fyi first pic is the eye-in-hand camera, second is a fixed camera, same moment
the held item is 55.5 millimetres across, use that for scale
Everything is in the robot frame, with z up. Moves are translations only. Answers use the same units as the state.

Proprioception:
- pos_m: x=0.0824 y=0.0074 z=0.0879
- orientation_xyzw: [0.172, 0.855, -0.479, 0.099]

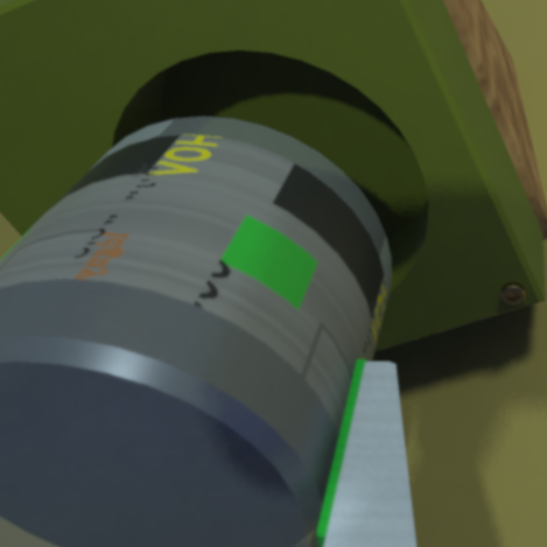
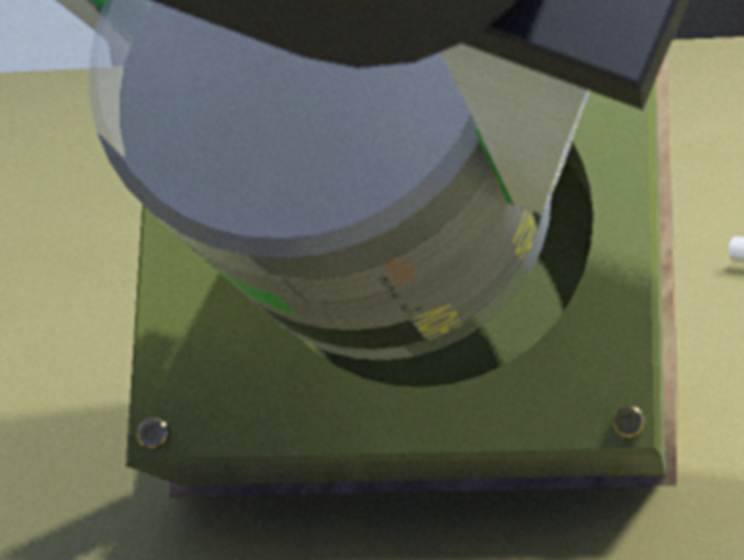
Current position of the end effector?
x=0.0824 y=0.0074 z=0.0879
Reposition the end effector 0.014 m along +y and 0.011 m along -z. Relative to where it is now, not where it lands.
x=0.0000 y=0.0140 z=-0.0110
